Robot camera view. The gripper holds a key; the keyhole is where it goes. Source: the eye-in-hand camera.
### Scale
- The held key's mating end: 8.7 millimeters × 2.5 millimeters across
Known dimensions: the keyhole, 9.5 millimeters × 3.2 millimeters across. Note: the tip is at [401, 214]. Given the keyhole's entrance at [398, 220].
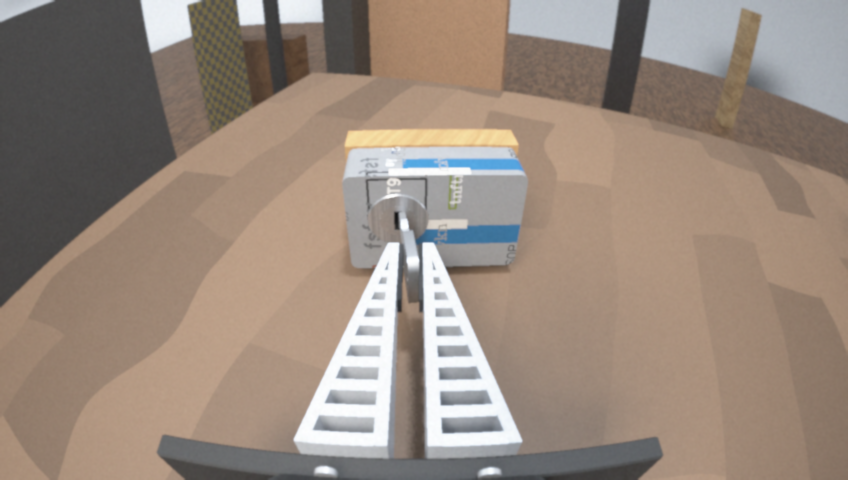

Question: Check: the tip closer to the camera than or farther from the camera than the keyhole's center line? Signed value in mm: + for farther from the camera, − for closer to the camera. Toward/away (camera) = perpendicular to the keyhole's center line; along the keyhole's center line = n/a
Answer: -3.2
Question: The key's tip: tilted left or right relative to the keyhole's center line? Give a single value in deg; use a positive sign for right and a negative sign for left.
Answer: -5
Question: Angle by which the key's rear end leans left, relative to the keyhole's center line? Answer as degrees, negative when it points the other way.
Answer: -5
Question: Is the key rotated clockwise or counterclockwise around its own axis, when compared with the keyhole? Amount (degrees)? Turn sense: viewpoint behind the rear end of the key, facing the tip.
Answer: 0°
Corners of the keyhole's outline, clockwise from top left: [393, 211], [401, 211], [402, 230], [394, 230]
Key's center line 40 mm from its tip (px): [413, 283]
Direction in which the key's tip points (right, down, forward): [-0.12, -0.60, 0.79]
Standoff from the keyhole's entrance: 0.3 mm
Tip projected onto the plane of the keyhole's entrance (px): [401, 214]
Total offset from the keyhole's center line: 3.6 mm
